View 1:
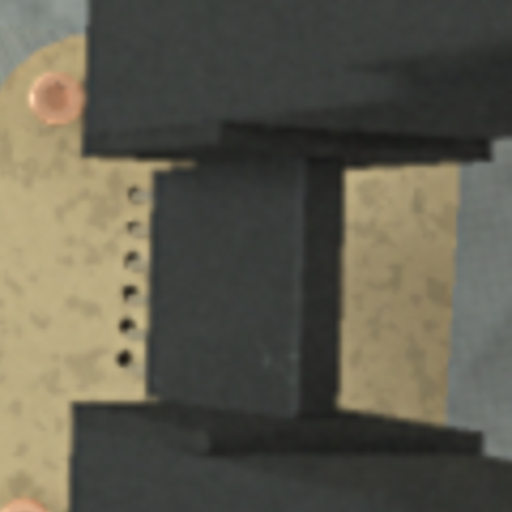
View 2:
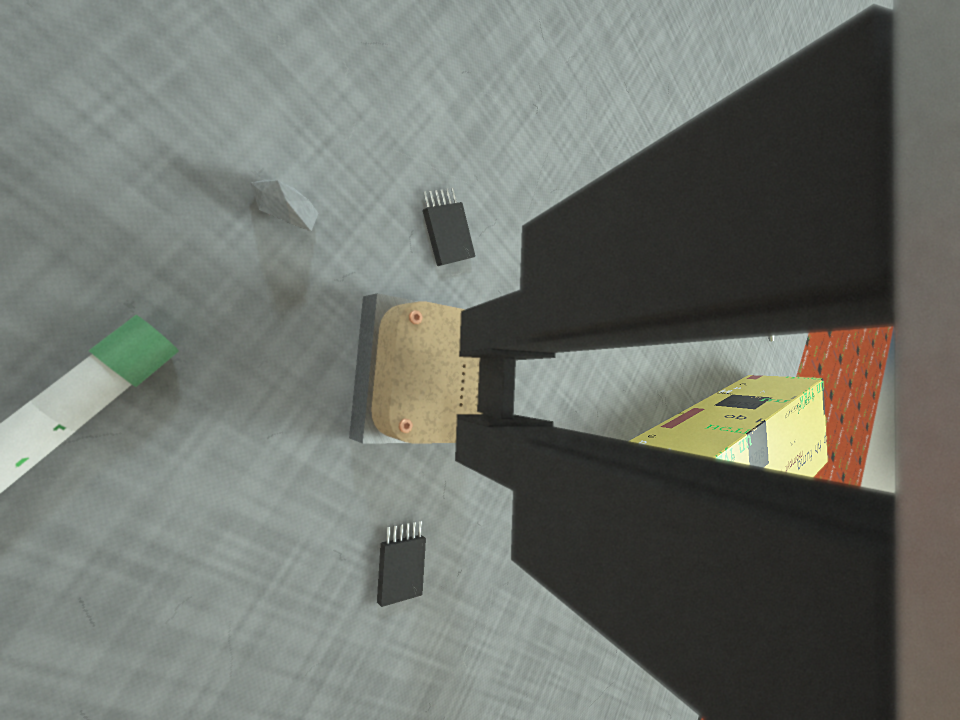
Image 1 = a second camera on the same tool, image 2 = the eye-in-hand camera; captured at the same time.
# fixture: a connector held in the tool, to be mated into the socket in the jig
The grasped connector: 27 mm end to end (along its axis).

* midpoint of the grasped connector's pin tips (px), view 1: (133, 283)
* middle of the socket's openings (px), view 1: (132, 276)
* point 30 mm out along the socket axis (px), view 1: (185, 267)
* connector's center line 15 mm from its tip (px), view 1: (231, 285)
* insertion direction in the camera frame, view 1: [-0.13, 0.07, 0.99]
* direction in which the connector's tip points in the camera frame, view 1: [-0.46, 0.04, 0.89]
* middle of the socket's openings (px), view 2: (462, 385)
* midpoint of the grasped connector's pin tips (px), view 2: (477, 384)
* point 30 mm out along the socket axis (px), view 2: (525, 392)
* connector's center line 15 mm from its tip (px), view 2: (493, 386)
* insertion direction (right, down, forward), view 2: [-0.61, -0.02, 0.79]
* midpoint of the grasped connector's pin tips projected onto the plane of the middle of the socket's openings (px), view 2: (464, 383)
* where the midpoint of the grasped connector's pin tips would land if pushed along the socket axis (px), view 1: (123, 284)
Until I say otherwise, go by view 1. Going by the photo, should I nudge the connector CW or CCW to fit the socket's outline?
Nudge it 2° CW.
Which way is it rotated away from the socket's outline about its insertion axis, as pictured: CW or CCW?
CCW
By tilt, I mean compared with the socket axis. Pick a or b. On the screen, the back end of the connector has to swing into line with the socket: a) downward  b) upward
b
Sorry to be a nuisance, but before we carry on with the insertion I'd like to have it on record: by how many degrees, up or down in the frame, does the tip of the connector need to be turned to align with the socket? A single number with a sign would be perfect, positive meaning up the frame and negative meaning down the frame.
-2°
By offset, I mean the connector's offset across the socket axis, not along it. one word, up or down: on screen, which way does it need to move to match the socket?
up
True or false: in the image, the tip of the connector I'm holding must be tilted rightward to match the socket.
True
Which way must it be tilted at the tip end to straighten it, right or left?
right
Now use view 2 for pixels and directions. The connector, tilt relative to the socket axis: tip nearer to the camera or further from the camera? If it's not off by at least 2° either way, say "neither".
further
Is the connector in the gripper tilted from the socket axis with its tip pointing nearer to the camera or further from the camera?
further
